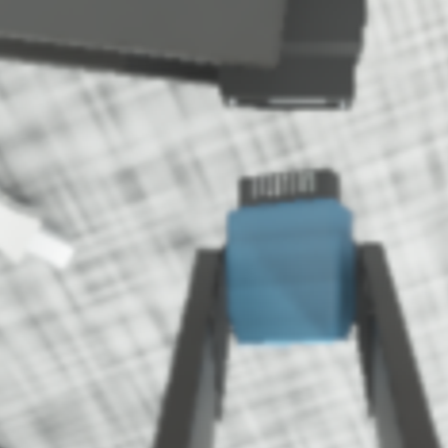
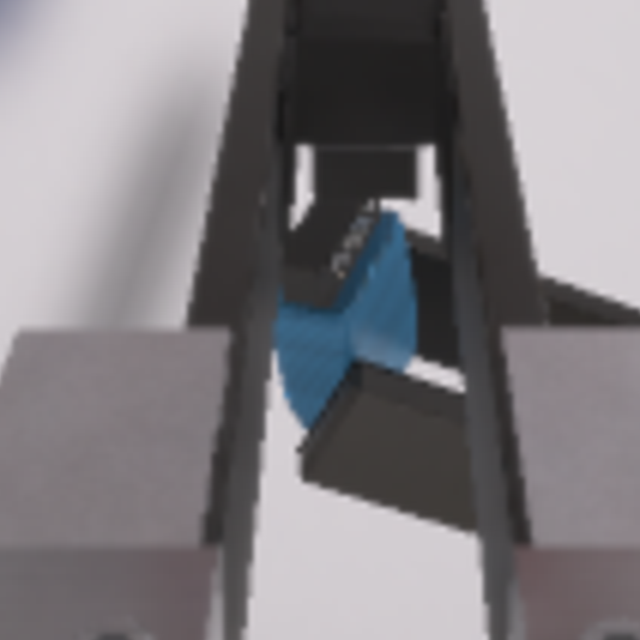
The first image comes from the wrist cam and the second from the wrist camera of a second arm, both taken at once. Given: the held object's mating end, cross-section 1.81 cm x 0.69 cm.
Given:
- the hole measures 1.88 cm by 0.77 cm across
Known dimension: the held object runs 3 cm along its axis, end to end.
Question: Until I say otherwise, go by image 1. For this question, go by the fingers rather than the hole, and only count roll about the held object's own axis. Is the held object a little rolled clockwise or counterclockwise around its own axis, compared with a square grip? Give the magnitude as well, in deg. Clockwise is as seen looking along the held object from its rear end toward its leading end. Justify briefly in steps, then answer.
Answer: Across its leading end, its midline runs from (242, 181) to (336, 170)
Square in the fingers, that would run from (238, 177) to (338, 174)
So it's rolled about 21° counterclockwise
Answer: 21° counterclockwise
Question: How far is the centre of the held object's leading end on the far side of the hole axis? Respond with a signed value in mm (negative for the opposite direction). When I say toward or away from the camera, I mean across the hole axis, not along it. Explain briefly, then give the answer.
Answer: Image 1: leading end at (288, 176), hole at (287, 104)
Image 2: leading end at (326, 219), hole at (368, 142)
Let g be the gap along the axis, d the offset away from image 1's camera, and s the offset to the right in image 1
s ≈ 0.2 mm
In image 1 it looks 12.7 mm out along the axis: 0.98 g + 0.19 d = 12.7
In image 2 it looks -5.2 mm across the axis (right is positive): -1.0 d + 0.02 s = -5.2
Solving: g = 12.0 mm, d = 5.2 mm
Answer: 5.2
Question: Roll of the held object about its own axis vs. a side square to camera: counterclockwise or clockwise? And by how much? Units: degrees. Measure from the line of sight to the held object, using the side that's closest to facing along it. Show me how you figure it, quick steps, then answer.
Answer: Across its leading end, its midline runs from (242, 181) to (336, 170)
Square to the camera, that would run from (238, 177) to (338, 174)
So it's rolled about 21° counterclockwise
Answer: 21° counterclockwise
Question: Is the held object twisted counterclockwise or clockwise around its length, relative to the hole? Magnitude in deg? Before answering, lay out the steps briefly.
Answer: Across its leading end, its midline runs from (242, 181) to (336, 170)
Matched to the hole, that would run from (238, 177) to (338, 174)
So it's rolled about 21° counterclockwise
Answer: 21° counterclockwise
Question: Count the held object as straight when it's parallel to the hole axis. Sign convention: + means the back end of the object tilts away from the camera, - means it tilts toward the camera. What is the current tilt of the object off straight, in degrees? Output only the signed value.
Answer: -8
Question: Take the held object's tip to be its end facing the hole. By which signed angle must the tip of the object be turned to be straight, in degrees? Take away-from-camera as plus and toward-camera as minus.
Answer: -8°
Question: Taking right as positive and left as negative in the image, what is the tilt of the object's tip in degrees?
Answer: -2°
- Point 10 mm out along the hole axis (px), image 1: (287, 161)
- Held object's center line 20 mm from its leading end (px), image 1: (291, 286)
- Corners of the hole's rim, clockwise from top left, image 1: (232, 99), (342, 100), (340, 109), (235, 108)
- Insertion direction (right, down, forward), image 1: [0.01, -1.00, 0.01]
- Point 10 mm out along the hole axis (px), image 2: (368, 208)
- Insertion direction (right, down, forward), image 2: [0.00, -0.86, -0.51]
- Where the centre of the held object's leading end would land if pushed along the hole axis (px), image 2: (324, 141)
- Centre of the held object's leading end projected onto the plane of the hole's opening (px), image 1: (288, 110)
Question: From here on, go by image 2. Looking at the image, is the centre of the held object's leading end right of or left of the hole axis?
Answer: Left
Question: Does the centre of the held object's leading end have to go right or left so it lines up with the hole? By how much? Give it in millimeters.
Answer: 5.2 mm right
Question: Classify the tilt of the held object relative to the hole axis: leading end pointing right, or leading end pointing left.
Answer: Left
